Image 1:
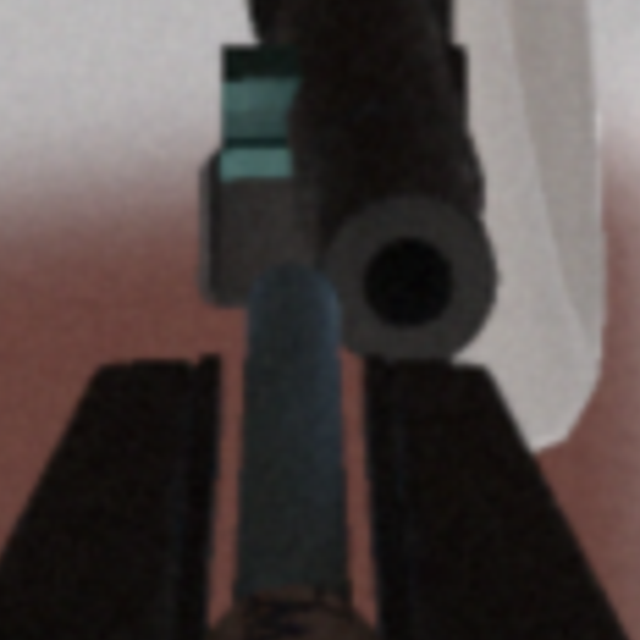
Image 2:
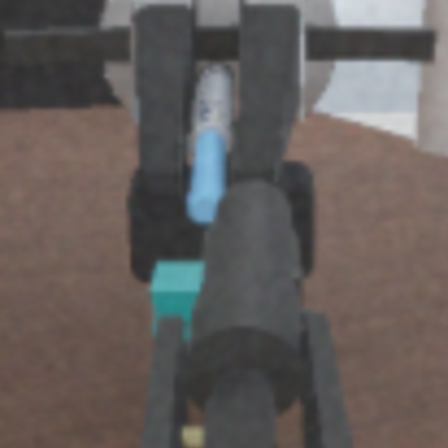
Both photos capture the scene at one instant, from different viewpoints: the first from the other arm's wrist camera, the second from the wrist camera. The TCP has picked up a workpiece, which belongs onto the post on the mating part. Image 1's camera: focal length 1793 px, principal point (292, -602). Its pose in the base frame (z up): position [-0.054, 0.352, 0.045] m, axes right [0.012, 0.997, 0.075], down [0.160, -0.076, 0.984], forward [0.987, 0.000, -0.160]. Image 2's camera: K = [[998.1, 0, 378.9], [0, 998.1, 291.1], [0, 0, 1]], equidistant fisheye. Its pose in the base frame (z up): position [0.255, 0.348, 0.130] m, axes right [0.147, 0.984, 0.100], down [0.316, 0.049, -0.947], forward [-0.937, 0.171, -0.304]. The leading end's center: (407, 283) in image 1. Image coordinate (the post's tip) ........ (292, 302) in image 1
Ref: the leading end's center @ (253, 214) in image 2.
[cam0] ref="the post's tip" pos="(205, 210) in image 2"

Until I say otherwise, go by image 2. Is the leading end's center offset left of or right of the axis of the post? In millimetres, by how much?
8 mm right
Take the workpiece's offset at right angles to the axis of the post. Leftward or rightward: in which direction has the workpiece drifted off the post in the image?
Rightward
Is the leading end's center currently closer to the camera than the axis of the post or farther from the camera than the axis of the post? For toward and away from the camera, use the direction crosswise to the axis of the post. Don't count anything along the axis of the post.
Closer
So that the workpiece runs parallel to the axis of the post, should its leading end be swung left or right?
Left
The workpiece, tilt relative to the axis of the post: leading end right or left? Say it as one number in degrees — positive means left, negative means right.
-2
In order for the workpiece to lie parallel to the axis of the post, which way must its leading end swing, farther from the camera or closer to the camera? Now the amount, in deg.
1° farther
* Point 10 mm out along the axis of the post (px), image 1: (292, 235)
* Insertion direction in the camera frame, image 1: [0.00, 0.00, -1.00]
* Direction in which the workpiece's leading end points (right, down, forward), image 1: [0.04, 0.02, -1.00]
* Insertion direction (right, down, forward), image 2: [-0.13, -0.46, 0.88]
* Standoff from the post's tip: 6 mm
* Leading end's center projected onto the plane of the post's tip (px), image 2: (252, 201)
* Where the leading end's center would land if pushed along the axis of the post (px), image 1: (413, 327)
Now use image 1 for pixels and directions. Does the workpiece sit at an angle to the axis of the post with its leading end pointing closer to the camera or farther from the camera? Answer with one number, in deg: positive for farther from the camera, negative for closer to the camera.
1
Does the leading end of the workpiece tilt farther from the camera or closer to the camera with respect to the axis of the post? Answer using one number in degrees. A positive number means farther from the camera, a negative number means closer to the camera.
1
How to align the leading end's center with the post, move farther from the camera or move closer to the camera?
Closer
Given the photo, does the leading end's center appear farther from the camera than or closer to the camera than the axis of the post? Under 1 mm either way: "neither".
Farther
